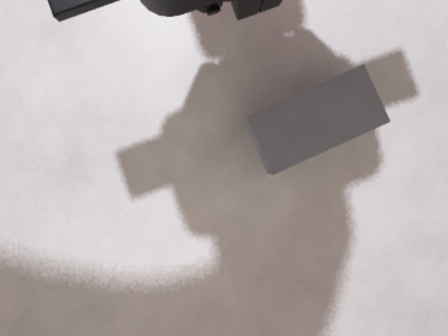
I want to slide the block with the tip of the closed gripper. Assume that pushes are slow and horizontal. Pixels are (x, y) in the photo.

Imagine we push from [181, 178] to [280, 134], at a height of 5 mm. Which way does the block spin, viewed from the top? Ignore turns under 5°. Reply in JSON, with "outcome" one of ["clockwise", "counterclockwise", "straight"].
{"outcome": "straight"}
